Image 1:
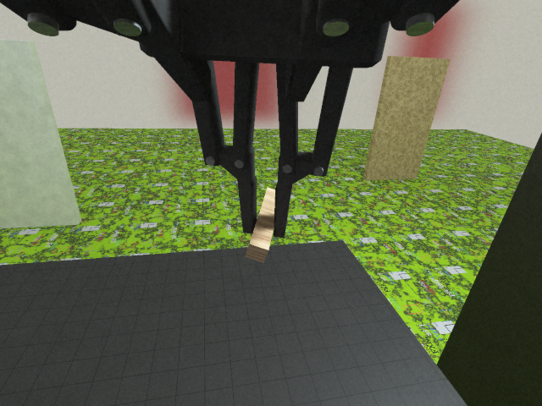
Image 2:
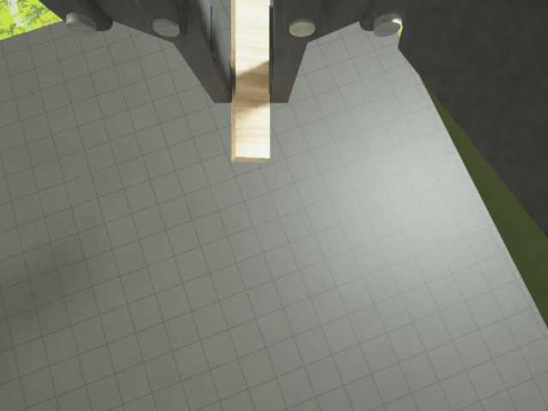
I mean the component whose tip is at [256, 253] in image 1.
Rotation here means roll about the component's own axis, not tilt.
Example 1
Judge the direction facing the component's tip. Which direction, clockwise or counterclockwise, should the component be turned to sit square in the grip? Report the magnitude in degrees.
Counterclockwise, 15°
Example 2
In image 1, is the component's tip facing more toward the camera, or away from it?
Toward
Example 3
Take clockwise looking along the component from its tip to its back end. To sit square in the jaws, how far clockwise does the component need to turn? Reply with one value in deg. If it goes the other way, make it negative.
-15
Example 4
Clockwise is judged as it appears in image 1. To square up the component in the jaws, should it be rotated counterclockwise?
Yes
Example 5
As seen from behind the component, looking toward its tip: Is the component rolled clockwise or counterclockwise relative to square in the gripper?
Counterclockwise
